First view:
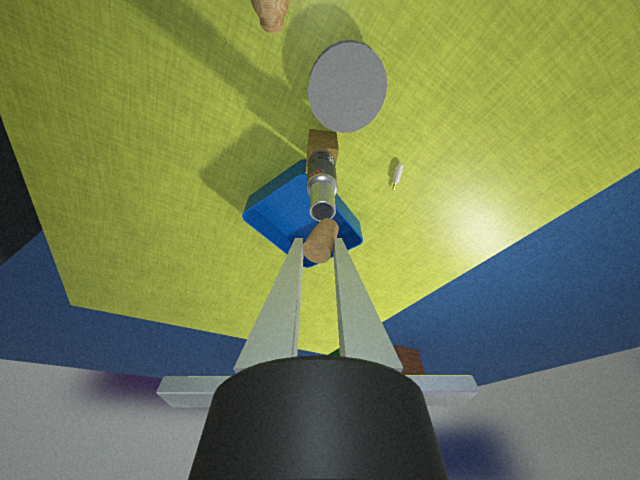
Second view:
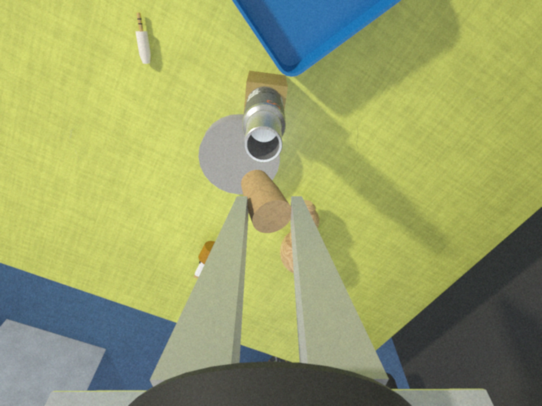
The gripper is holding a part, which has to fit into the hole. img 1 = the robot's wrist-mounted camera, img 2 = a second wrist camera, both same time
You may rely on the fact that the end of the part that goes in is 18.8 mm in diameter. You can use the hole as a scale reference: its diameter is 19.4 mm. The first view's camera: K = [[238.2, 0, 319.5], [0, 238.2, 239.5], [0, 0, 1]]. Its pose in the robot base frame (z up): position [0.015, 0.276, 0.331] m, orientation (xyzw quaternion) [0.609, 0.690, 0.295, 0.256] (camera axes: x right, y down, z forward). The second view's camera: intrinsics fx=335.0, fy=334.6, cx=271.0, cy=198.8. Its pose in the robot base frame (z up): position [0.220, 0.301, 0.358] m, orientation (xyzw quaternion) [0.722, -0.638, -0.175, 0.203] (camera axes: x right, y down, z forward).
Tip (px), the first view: [328, 226]
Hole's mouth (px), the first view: [322, 211]
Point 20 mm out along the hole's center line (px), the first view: [322, 227]
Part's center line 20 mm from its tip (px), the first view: [320, 243]
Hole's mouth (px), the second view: [263, 145]
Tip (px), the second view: [254, 181]
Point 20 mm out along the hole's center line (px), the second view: [262, 158]
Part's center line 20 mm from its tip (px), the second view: [266, 204]
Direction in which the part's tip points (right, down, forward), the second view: [-0.32, -0.59, 0.74]
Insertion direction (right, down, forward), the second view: [-0.01, -0.52, 0.86]
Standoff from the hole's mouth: 29.0 mm
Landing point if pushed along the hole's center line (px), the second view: [256, 159]
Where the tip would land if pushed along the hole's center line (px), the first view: [327, 203]
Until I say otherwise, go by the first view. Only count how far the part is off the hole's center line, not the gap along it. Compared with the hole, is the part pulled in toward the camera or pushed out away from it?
Pulled in
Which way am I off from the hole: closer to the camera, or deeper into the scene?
Closer to the camera.
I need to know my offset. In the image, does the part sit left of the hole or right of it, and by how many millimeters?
Right of it, 4.6 mm
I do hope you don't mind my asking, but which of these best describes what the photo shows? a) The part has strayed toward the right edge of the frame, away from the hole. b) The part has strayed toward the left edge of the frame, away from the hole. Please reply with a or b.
a
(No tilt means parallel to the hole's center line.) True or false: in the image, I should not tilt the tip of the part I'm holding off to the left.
False
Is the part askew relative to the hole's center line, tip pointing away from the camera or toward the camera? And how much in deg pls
8° away
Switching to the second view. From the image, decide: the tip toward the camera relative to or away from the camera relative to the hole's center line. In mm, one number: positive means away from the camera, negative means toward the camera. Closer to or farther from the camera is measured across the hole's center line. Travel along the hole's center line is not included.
9.6
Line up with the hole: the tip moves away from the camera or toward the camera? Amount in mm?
9.6 mm toward
